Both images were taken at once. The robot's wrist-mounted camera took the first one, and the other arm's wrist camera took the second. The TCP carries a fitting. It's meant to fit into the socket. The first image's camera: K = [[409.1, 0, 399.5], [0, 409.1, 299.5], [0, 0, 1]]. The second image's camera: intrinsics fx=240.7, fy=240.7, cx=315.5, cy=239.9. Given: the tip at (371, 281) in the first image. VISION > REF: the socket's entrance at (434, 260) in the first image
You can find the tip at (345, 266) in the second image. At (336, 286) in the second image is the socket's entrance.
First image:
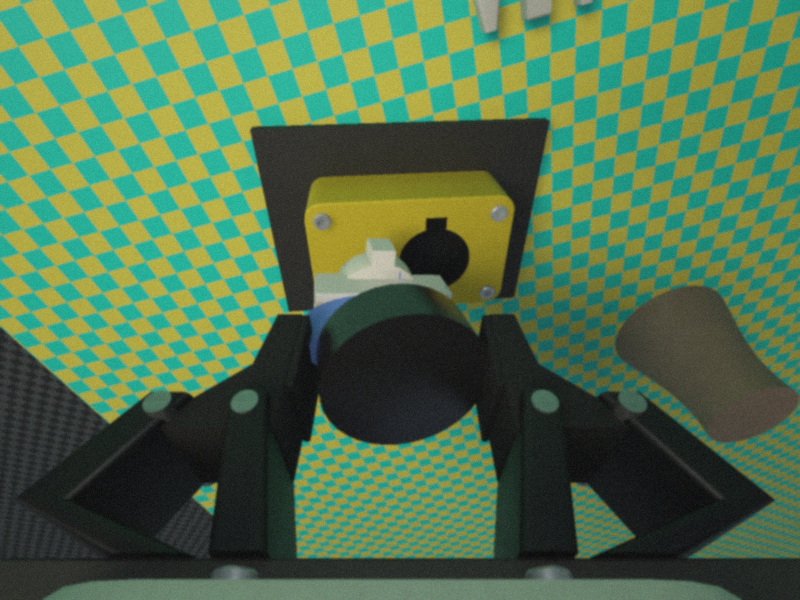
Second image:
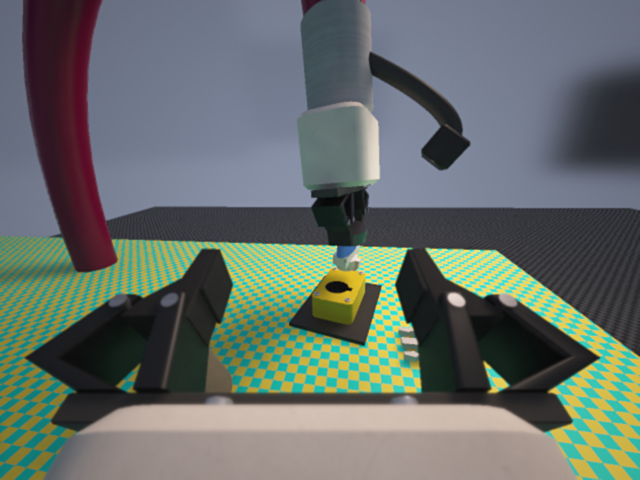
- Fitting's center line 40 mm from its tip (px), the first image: (398, 359)
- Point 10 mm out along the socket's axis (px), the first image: (439, 276)
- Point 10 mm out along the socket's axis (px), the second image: (336, 278)
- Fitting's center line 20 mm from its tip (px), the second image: (346, 251)
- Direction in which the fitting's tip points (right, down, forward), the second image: [-0.03, 0.87, 0.49]
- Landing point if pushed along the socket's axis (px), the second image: (345, 277)
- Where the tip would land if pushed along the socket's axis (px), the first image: (369, 258)
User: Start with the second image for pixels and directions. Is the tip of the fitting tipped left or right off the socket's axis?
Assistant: Left
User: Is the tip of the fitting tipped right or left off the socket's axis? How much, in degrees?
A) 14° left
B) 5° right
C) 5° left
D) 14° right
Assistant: C
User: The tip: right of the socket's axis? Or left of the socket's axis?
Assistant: Right
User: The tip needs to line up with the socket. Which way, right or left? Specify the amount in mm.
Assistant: Left, 8.7 mm
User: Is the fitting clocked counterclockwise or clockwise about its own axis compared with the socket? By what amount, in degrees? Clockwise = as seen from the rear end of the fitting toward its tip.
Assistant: Clockwise, 8°
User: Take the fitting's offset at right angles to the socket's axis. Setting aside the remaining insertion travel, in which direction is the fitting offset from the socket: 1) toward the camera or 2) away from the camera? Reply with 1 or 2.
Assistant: 2
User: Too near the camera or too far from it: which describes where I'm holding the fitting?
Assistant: Too far from it.
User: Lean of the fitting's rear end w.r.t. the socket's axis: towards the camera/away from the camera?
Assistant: Towards
